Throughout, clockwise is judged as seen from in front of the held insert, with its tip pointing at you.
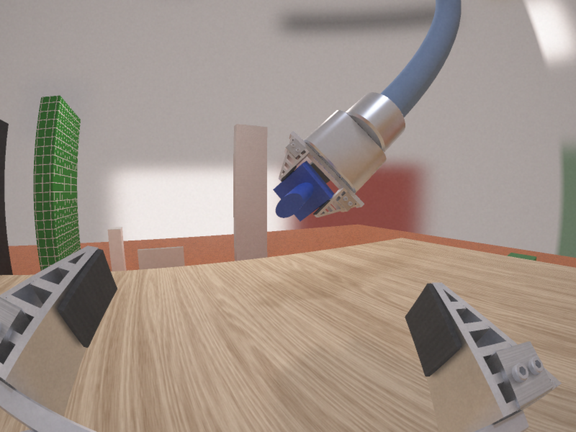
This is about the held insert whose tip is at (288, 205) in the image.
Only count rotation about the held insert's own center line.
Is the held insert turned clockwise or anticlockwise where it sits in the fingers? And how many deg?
Clockwise, 4.2°
